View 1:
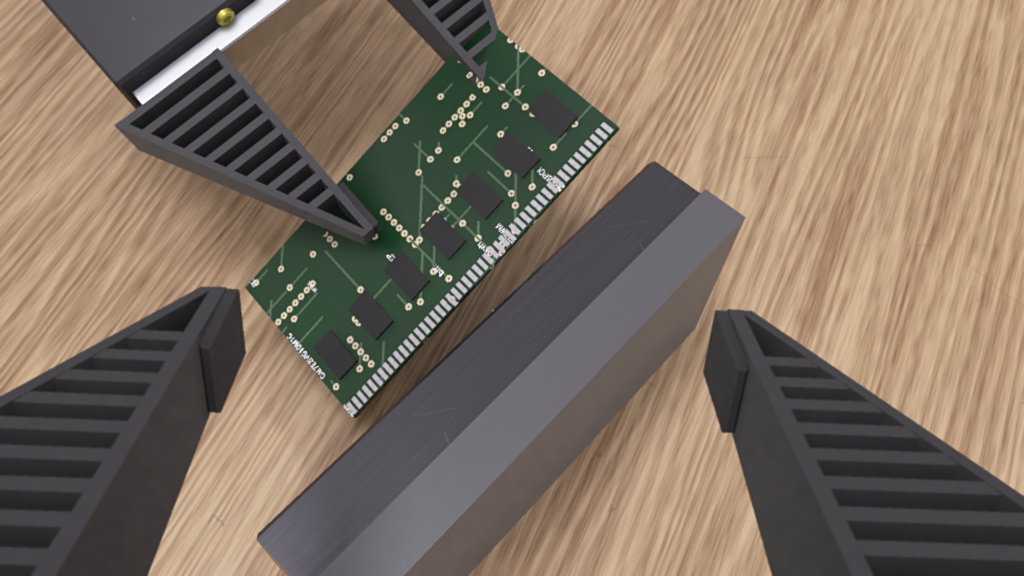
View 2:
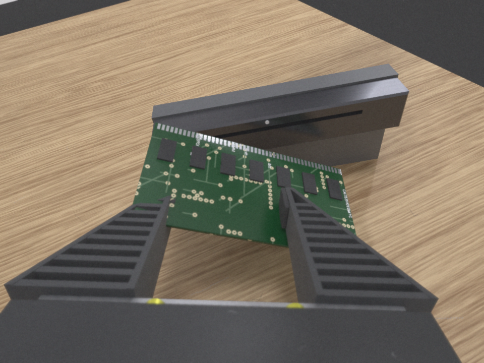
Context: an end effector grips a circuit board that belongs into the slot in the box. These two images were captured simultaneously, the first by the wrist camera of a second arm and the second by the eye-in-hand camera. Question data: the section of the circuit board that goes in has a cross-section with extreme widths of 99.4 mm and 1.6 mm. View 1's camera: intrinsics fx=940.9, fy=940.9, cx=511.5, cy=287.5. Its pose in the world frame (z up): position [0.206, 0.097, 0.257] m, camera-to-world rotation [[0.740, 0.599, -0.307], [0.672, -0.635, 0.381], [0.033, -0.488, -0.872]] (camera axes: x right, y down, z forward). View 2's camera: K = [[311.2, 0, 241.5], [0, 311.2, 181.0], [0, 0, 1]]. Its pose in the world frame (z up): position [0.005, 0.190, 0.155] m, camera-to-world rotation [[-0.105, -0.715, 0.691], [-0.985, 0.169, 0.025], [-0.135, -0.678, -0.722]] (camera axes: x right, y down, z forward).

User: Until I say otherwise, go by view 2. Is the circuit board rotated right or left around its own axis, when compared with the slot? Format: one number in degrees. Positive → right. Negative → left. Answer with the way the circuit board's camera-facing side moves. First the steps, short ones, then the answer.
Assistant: Across its leading end, its midline runs from (160, 124) to (335, 168)
Matched to the slot, that would run from (165, 155) to (350, 140)
So it's rolled about 26° right
Answer: 26
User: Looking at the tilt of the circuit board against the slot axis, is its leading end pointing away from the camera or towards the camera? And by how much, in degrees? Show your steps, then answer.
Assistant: Leading end at (254, 148)
50 mm back along its center line: (256, 236)
If it were straight, that would be at (271, 229)
The difference has a component of 4.7 px away from the camera
At about 1.42 px/mm, that's 4.7 / 1.42 = 3.3 mm
Its back end leans asin(3.3 / 50) = 4° that way, so its leading end points towards the camera
Answer: 4° towards
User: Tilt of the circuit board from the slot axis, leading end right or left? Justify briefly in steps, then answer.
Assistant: Leading end at (254, 148)
50 mm back along its center line: (256, 236)
If it were straight, that would be at (271, 229)
The difference has a component of 16.9 px left
At about 2.48 px/mm, that's 16.9 / 2.48 = 6.8 mm
Its back end leans asin(6.8 / 50) = 8° that way, so its leading end points right
Answer: right
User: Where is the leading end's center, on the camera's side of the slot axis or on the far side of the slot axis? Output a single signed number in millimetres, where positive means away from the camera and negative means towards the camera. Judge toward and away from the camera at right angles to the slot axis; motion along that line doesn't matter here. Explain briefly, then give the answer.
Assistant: View 2: leading end at (254, 148), slot at (267, 128)
View 1: leading end at (485, 275), slot at (494, 320)
Let g be the gap along the axis, d the offset away from view 2's camera, and s the offset to the right in view 2
s ≈ -9.0 mm
In view 2 it looks 7.8 mm out along the axis: 0.61 g + 0.79 d + 0.03 s = 7.8
In view 1 it looks 9.0 mm out along the axis: 0.95 g - 0.27 d + 0.13 s = 9.0
Solving: g = 11.2 mm, d = 1.6 mm
Answer: 1.6
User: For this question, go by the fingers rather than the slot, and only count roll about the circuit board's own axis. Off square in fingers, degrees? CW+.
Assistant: +16°
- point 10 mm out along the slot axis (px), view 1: (464, 295)
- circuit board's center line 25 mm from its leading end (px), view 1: (424, 215)
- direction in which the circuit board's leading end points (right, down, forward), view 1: [0.65, 0.64, -0.42]
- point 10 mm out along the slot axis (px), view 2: (270, 140)
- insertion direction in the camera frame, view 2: [-0.10, -0.72, 0.69]
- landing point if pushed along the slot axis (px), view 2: (251, 134)
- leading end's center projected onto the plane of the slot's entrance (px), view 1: (517, 302)
